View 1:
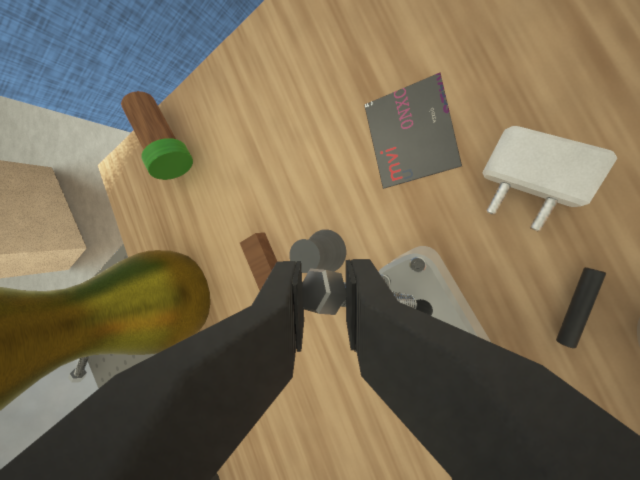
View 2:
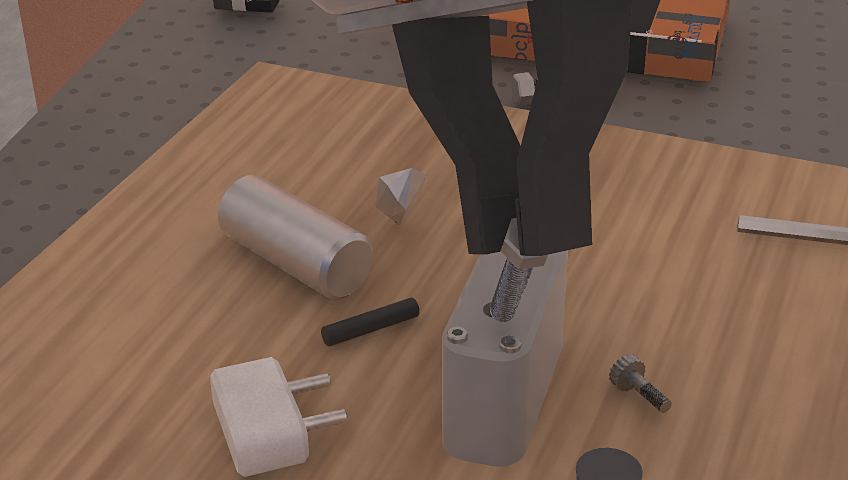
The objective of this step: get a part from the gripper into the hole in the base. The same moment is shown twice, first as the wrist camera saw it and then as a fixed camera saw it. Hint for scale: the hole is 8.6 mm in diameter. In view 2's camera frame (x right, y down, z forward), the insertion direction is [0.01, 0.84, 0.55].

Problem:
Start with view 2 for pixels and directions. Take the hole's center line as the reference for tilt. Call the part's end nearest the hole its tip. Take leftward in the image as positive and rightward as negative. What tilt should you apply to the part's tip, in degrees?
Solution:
-7.8°
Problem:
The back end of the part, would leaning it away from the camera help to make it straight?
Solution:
Yes
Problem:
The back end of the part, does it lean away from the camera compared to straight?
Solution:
No
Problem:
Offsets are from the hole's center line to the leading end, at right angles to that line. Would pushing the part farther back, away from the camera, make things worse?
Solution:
No
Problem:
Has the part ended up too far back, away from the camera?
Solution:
No
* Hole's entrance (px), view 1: [421, 309]
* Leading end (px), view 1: [408, 304]
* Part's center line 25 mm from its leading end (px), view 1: [368, 298]
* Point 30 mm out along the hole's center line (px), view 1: [413, 336]
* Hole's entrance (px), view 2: [496, 309]
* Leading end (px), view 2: [502, 310]
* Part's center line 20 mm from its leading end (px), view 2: [512, 283]
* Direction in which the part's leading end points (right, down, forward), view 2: [-0.10, 0.45, 0.89]
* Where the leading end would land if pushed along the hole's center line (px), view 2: [501, 320]
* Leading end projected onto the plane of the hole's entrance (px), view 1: [409, 301]
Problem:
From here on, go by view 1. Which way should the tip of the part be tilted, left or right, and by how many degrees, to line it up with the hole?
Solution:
Left, 29.6 degrees
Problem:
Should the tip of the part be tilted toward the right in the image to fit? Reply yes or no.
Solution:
no
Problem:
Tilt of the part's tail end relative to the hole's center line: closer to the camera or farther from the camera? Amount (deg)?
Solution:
7.2° closer
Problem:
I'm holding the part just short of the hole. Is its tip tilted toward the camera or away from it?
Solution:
Away from the camera.
